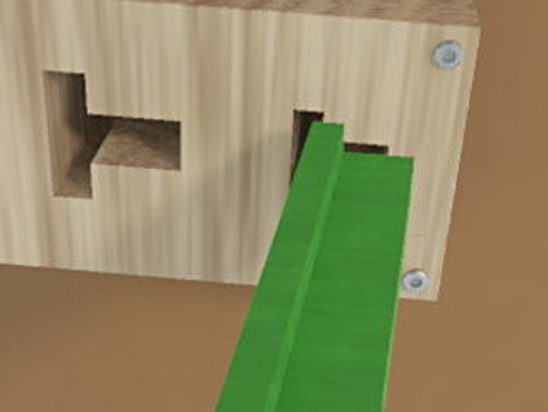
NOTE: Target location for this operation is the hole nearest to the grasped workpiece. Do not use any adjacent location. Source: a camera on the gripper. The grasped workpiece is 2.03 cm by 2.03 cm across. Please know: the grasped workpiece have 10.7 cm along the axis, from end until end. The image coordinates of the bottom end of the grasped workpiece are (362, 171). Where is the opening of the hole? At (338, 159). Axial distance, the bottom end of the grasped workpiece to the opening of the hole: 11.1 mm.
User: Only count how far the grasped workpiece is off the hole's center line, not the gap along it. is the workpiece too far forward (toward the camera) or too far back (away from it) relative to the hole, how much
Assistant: too far forward, 2.6 mm

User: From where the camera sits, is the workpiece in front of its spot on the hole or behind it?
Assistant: in front

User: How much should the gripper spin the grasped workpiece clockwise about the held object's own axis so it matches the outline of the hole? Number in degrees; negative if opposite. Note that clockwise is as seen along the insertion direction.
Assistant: +3

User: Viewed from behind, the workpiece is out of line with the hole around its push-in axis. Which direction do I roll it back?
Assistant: Clockwise

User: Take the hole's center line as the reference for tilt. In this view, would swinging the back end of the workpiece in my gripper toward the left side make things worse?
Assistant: Yes

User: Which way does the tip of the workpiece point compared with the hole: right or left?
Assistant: Right

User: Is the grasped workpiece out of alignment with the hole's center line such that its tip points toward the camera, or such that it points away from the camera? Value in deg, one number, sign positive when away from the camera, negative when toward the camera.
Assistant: -2
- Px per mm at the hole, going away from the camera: 4.4
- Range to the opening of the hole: 21.5 cm
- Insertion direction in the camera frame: [0.08, -0.56, 0.83]
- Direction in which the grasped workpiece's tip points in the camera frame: [0.16, -0.58, 0.80]
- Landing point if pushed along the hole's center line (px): (363, 149)
